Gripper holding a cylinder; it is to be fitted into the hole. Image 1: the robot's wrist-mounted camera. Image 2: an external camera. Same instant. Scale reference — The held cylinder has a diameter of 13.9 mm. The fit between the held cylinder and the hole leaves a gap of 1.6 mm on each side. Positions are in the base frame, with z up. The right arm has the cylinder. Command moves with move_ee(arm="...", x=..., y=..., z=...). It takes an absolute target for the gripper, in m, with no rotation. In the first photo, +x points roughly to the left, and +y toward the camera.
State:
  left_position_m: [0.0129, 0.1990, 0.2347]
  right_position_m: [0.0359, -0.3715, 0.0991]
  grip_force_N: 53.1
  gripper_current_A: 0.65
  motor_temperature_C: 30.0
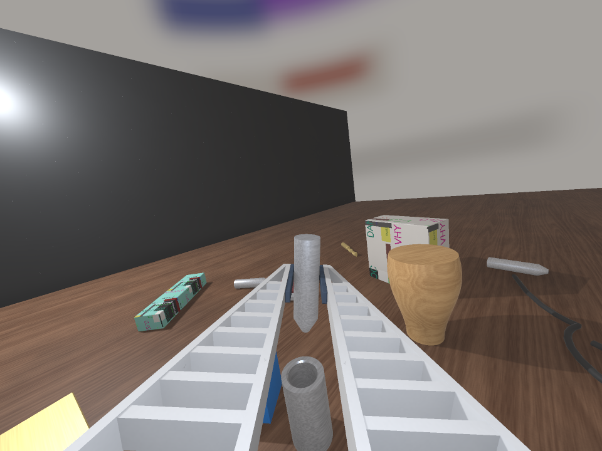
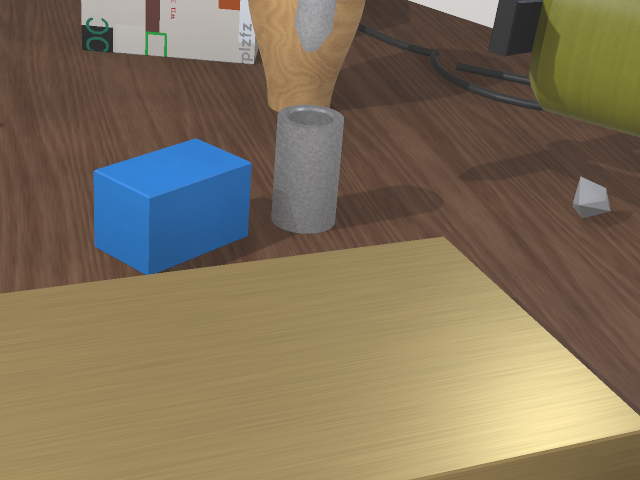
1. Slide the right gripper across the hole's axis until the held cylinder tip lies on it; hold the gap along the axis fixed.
move_ee(arm="right", x=0.0410, y=-0.3659, z=0.0991)
